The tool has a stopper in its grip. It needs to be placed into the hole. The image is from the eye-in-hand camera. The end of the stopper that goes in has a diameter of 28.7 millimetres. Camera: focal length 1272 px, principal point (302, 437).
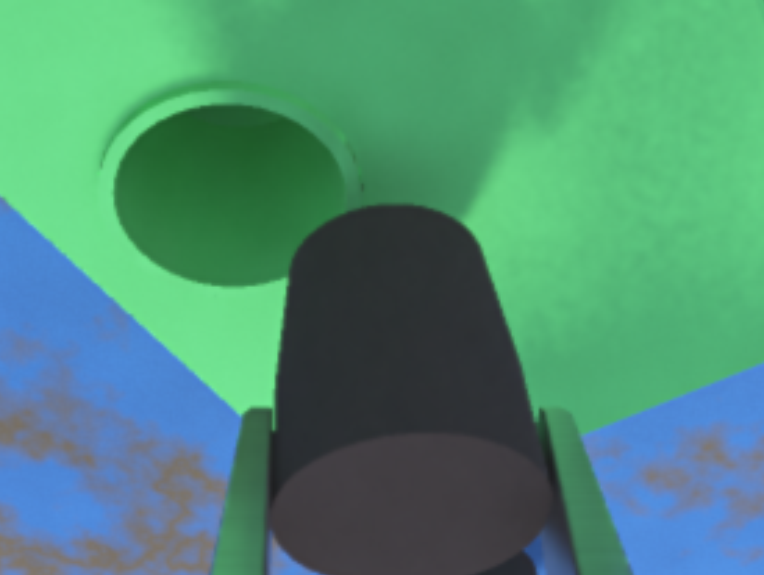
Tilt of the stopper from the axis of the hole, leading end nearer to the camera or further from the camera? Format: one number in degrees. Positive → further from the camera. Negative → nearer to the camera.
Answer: -4

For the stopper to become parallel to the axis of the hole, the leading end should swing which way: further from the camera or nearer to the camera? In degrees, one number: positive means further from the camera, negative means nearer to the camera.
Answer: 4

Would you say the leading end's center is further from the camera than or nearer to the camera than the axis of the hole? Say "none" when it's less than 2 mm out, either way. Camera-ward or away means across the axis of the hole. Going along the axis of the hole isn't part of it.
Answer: further

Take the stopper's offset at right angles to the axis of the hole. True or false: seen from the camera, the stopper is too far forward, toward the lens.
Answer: False

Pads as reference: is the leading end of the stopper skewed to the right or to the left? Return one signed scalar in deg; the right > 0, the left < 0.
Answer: -2

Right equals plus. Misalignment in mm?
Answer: 19.3 mm

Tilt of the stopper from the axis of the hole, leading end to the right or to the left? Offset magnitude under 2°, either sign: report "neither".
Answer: neither

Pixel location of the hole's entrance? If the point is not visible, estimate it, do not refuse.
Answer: (230, 202)

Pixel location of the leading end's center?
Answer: (386, 276)

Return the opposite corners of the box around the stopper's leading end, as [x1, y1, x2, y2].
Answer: [288, 203, 484, 340]

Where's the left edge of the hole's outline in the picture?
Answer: (114, 204)

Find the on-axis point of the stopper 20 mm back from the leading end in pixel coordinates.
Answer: (399, 403)

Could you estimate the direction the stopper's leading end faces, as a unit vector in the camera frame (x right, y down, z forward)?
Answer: [-0.04, -0.81, 0.59]

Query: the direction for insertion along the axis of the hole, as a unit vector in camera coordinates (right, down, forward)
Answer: [-0.01, -0.77, 0.64]

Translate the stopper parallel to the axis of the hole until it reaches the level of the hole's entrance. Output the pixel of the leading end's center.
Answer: (382, 228)
